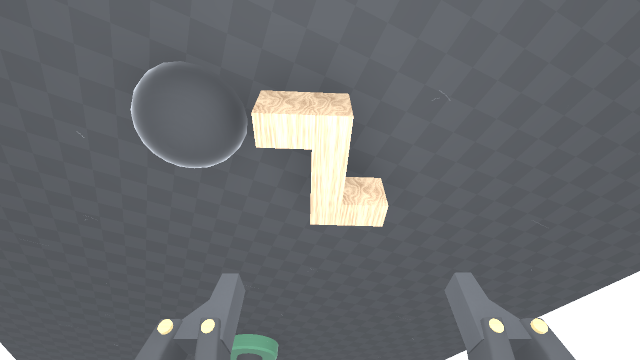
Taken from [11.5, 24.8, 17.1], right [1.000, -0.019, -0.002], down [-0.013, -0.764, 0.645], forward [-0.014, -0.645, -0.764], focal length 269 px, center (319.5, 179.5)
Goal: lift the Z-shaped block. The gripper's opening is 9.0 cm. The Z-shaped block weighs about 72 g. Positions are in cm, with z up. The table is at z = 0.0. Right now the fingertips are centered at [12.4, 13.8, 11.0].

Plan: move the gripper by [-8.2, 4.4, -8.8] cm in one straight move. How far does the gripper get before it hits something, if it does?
About 11.3 cm

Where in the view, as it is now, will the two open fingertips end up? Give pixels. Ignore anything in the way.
[120, 104] and [273, 103]

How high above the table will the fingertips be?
2.2 cm

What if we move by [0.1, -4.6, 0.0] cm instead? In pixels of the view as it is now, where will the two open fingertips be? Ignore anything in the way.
[261, 326] and [426, 326]

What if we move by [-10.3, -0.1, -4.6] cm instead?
[82, 209] and [238, 208]

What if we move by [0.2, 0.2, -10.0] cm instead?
[275, 151] and [401, 150]

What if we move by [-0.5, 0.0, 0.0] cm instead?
[231, 282] and [438, 282]

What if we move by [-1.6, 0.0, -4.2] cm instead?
[230, 211] and [392, 211]

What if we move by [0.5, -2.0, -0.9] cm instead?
[263, 286] and [440, 286]

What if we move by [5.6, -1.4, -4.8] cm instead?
[357, 219] and [507, 218]

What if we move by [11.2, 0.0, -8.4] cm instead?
[436, 164] and [572, 163]
